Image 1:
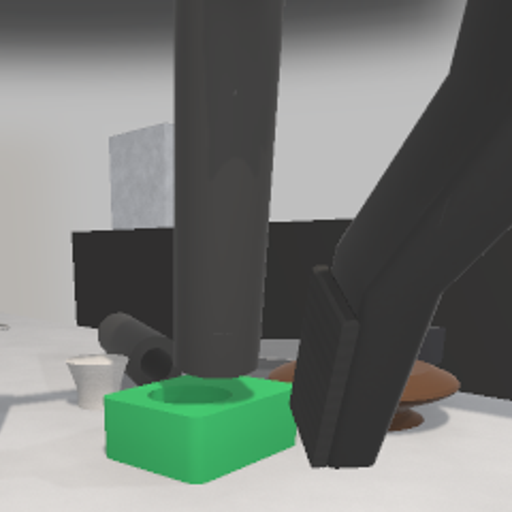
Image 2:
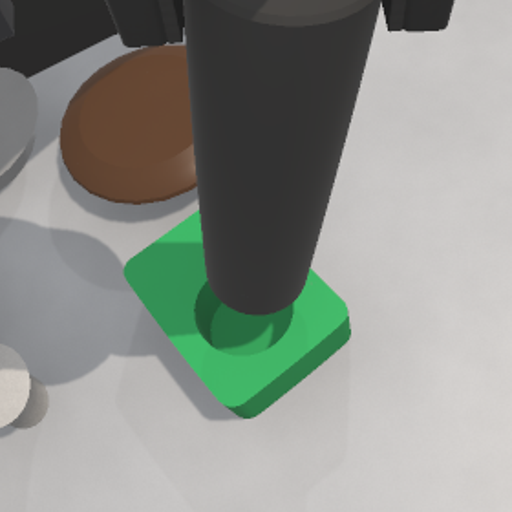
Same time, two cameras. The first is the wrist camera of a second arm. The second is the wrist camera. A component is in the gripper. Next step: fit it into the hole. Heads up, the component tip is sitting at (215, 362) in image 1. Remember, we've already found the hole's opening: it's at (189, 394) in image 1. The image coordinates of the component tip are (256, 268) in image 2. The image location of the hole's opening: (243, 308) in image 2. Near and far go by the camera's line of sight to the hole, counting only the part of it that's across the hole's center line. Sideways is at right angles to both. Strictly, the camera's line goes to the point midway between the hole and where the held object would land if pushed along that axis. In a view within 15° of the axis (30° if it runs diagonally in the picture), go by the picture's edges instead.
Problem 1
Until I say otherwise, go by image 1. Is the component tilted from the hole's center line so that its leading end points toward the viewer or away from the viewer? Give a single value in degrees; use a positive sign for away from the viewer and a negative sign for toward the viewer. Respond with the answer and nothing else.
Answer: 12

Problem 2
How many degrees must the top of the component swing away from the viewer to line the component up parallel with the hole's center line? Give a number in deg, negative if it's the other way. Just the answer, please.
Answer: 12

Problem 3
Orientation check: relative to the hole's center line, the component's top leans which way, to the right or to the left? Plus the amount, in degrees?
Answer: 1° right

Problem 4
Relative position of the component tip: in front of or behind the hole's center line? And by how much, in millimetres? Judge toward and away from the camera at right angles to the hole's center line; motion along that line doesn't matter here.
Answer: 5.0 mm in front
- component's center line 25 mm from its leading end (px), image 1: (218, 297)
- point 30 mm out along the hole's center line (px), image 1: (189, 317)
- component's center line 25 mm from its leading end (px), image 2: (259, 235)
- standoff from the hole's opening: 13.6 mm
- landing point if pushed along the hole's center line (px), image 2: (263, 283)
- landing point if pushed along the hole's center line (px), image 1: (215, 397)
